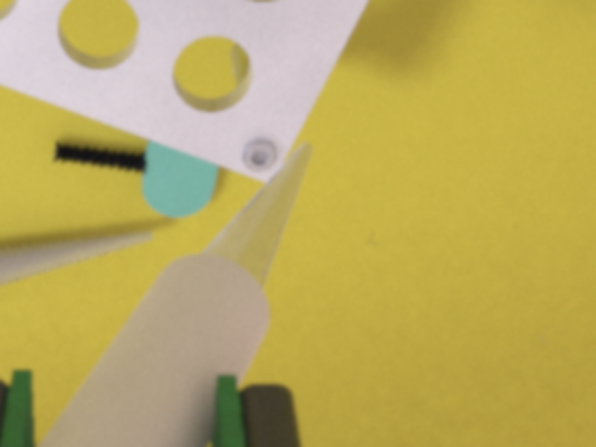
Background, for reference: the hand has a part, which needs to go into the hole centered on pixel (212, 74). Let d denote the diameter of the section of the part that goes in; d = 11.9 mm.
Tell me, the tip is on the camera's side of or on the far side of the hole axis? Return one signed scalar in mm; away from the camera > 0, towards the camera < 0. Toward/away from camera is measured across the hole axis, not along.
5.1

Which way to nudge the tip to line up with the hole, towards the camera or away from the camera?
towards

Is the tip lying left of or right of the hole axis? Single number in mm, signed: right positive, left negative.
14.4

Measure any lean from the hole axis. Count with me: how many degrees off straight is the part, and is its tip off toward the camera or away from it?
7 degrees, away from the camera.

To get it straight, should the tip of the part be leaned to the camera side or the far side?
Lean it 7° to the camera side.

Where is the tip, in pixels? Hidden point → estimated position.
(306, 148)

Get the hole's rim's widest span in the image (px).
81

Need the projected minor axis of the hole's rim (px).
76

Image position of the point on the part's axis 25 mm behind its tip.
(268, 211)

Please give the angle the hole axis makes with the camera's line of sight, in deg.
23

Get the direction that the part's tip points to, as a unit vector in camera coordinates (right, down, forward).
[0.35, -0.55, 0.76]

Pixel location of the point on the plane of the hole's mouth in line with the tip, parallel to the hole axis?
(289, 82)
